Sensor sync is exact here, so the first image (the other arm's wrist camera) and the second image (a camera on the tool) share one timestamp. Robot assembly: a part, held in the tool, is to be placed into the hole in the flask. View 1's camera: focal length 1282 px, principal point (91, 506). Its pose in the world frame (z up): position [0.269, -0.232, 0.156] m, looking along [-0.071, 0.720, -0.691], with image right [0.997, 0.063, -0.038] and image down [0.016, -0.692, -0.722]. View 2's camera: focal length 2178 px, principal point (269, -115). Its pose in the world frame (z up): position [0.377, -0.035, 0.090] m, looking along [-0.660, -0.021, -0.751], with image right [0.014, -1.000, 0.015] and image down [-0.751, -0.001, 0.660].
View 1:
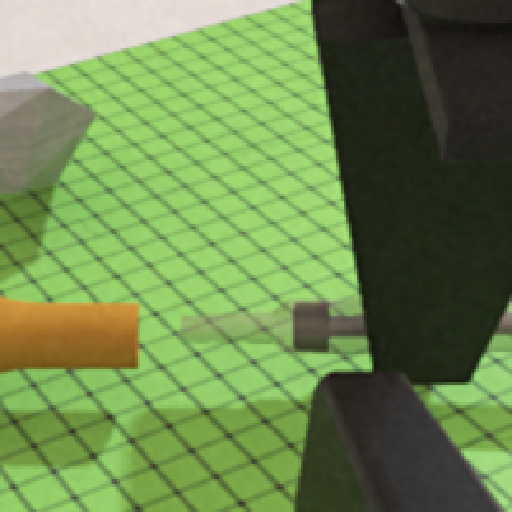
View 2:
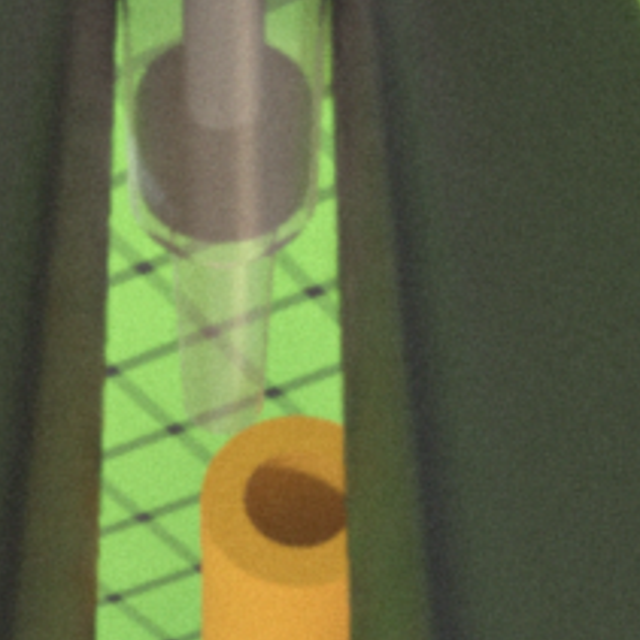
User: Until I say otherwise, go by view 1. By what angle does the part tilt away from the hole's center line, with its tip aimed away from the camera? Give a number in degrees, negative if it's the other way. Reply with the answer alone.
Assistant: 1
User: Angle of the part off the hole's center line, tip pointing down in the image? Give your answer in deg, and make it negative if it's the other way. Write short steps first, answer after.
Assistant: Tip at (180, 329)
50 mm back along its center line: (453, 324)
If it were straight, that would be at (451, 330)
The difference has a component of 6.3 px up in the image
At about 5.49 px/mm, that's 6.3 / 5.49 = 1.1 mm
Its back end leans asin(1.1 / 50) = 1° that way, so its tip points down in the image
=> 1
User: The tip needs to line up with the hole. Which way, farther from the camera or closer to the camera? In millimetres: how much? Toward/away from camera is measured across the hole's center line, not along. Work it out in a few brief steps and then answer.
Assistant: View 1: tip at (180, 329), hole at (138, 336)
View 2: tip at (223, 401), hole at (299, 498)
Let g be the gap along the axis, d the offset away from view 1's camera, and s the offset downward in view 1
s ≈ -1.4 mm
In view 1 it looks 7.9 mm out along the axis: 1.0 g + 0.04 d = 7.9
In view 2 it looks -4.8 mm across the axis (right is positive): -0.84 d + 0.54 s = -4.8
Solving: g = 7.7 mm, d = 4.8 mm
=> Closer, 4.8 mm
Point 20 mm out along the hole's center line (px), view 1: (247, 337)
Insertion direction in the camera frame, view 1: [-1.00, -0.02, 0.07]
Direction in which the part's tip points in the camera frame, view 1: [-1.00, 0.00, 0.09]
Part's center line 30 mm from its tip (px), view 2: (223, 62)
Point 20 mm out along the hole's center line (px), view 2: (307, 295)
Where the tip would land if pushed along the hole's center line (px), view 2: (223, 475)
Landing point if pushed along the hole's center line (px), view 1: (139, 328)
